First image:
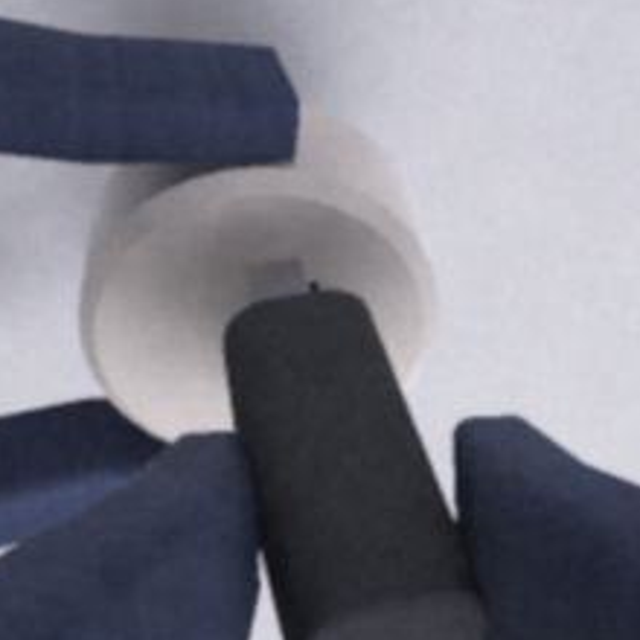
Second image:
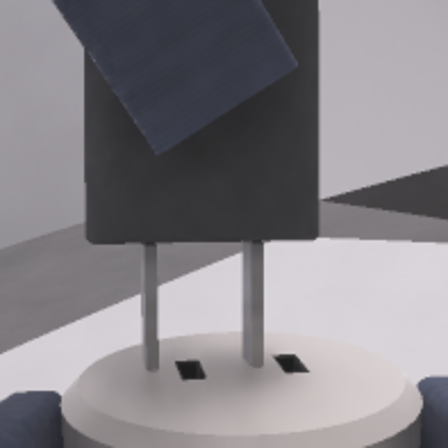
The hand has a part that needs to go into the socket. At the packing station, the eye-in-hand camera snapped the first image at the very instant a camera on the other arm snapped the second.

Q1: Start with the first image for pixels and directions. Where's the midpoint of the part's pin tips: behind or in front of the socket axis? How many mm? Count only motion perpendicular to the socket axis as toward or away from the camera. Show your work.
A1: The first image: leading end at [275, 308], socket at [288, 337]
The second image: leading end at [202, 366], socket at [240, 366]
Let g be the gap along the axis, d the offset away from the first image's camera, and s the offset to the right in the first image
s ≈ -1.2 mm
In the first image it looks -3.6 mm out along the axis: 0.61 g + 0.79 d + 0.01 s = -3.6
In the second image it looks 0.1 mm out along the axis: 0.95 g + 0.05 d + 0.29 s = 0.1
Solving: g = 0.7 mm, d = -5.1 mm
Answer: In front, 5.1 mm

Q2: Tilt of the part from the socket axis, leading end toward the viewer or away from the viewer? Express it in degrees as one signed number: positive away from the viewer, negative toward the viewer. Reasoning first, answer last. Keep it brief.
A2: If it were straight, the part would be seen about 36° from end-on
It's seen about 38° from end-on
Its tail end leans 38 - 36 = 2° away from the viewer, so its leading end points toward the viewer
Answer: -2

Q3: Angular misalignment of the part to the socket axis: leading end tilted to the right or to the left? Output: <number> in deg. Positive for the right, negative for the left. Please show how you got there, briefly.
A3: Leading end at [275, 308]
30 mm back along its center line: [331, 488]
If it were straight, that would be at [290, 488]
The difference has a component of 40.7 px to the right
At about 10.09 px/mm, that's 40.7 / 10.09 = 4.0 mm
Its tail end leans asin(4.0 / 30) = 8° that way, so its leading end points to the left
Answer: -8

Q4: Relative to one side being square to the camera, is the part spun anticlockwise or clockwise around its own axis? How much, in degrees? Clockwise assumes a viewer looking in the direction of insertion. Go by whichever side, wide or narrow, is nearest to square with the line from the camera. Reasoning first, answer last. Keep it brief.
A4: Across its leading end, its midline runs from [249, 313] to [302, 304]
Square to the camera, that would run from [250, 316] to [301, 300]
So it's rolled about 9° clockwise
Answer: Clockwise, 9°

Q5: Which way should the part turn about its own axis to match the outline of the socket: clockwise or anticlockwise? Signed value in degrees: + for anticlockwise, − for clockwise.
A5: 0

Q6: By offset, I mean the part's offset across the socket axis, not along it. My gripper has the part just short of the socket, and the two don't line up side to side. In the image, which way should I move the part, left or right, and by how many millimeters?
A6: Right, 1.2 mm

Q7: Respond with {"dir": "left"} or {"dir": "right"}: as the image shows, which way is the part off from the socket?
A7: {"dir": "left"}
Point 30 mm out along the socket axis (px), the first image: [305, 516]
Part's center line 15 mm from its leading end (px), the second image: [200, 243]
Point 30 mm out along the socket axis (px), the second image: [239, 123]
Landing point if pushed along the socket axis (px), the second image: [202, 371]
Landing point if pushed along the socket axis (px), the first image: [275, 305]
